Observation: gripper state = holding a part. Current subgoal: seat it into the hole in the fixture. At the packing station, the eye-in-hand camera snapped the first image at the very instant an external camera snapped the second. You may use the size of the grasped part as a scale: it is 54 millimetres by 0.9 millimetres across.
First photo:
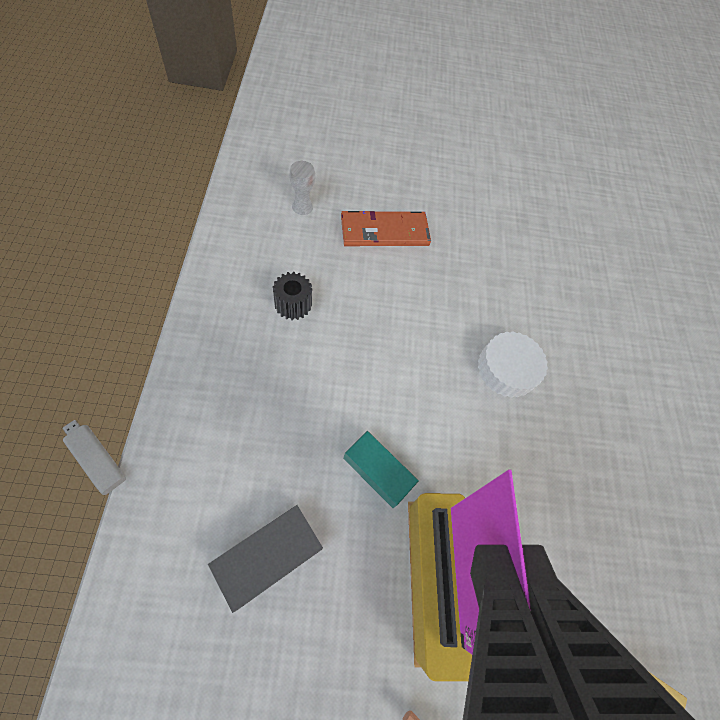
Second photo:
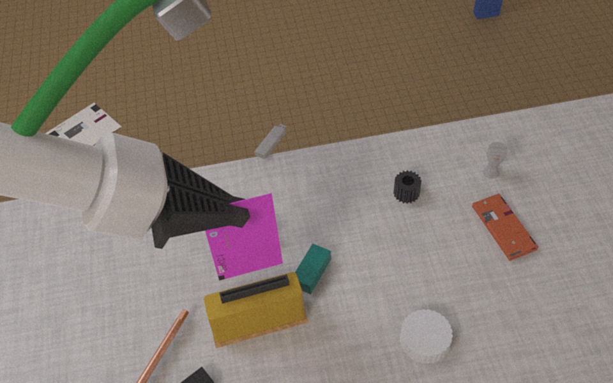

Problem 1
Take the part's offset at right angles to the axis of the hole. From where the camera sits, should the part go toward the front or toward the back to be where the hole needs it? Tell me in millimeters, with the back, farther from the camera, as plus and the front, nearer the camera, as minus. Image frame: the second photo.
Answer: +0.8 mm

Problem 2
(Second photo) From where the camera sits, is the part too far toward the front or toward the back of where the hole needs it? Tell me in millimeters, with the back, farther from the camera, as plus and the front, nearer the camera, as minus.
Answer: -0.8 mm
